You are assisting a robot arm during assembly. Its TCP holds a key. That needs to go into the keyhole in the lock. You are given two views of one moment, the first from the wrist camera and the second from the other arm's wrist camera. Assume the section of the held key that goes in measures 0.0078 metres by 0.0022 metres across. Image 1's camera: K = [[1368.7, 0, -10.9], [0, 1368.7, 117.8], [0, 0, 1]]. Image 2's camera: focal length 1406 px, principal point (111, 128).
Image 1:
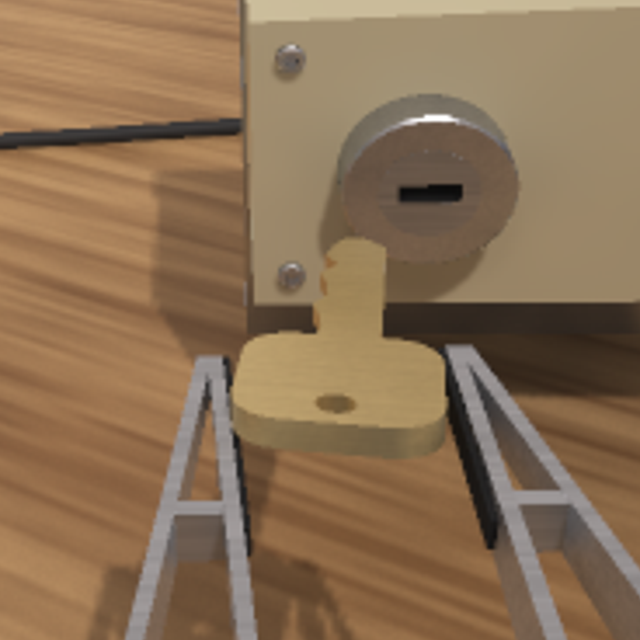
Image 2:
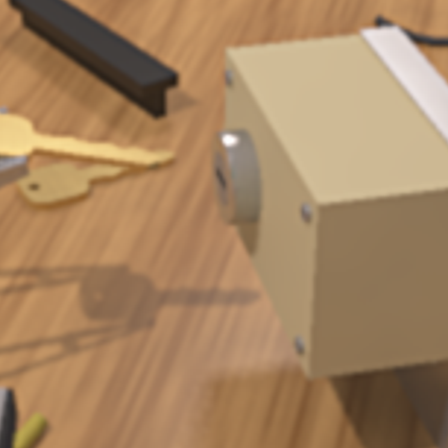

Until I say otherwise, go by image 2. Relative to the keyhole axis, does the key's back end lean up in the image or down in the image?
up

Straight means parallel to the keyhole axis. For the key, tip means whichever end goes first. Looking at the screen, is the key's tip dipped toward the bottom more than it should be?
Yes

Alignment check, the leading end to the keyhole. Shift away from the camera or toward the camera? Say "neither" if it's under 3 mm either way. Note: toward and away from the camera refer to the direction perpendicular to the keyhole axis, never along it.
toward

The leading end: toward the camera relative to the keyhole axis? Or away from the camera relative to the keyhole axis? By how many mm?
away, 9.4 mm
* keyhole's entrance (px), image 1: (429, 193)
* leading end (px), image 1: (354, 246)
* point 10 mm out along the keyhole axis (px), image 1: (440, 232)
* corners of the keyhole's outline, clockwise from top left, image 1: (398, 185), (462, 184), (461, 202), (397, 203)
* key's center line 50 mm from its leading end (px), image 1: (335, 424)
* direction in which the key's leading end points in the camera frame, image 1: [0.28, -0.26, 0.92]
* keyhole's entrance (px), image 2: (221, 179)
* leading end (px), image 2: (158, 161)
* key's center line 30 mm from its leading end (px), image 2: (41, 144)
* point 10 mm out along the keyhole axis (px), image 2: (182, 183)
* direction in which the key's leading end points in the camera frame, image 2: [0.98, 0.14, 0.14]
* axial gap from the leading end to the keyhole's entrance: 13.4 mm
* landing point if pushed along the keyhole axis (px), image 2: (210, 155)
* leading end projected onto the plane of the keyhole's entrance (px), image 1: (345, 193)
